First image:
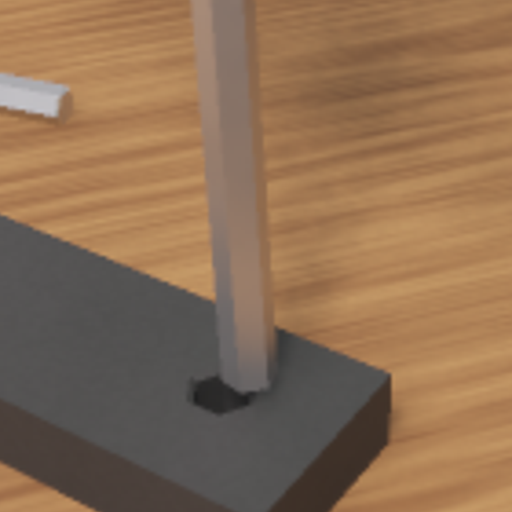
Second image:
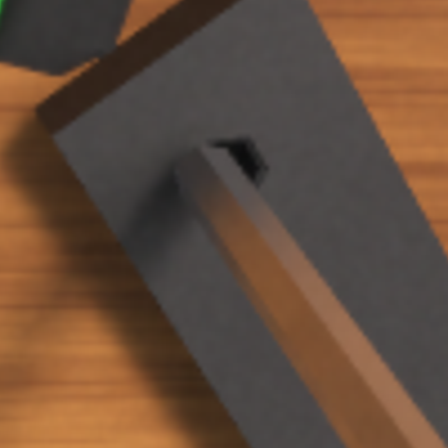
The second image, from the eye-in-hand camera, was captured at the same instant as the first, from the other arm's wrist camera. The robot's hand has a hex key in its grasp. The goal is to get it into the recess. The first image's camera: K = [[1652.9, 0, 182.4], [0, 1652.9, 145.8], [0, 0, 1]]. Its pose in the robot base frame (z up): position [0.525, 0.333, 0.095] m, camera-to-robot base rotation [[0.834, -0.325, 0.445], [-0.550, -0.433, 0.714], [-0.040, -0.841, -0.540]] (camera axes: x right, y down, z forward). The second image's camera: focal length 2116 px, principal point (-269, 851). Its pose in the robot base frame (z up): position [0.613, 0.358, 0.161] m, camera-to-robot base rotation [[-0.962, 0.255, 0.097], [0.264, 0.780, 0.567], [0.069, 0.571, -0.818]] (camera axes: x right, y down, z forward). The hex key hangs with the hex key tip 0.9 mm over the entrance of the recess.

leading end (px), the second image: (202, 171)
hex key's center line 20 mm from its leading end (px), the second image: (281, 284)
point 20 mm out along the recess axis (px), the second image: (306, 269)
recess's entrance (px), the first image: (221, 389)
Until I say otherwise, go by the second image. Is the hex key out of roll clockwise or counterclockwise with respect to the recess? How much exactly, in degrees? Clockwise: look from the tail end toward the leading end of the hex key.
16 deg clockwise
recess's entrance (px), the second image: (227, 175)
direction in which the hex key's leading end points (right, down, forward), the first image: [0.08, 0.87, 0.49]
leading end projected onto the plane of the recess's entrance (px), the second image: (199, 167)
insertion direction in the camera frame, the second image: [-0.07, -0.57, 0.82]
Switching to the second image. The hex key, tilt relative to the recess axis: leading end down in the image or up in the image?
up
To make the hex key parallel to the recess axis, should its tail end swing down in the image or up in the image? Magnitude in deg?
4 deg up
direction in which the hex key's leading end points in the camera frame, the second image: [-0.09, -0.62, 0.78]
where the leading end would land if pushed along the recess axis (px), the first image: (250, 387)
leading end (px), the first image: (250, 379)
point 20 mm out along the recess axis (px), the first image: (214, 181)
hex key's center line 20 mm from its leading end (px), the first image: (234, 161)
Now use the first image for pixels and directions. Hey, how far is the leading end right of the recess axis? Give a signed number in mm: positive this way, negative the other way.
2.3
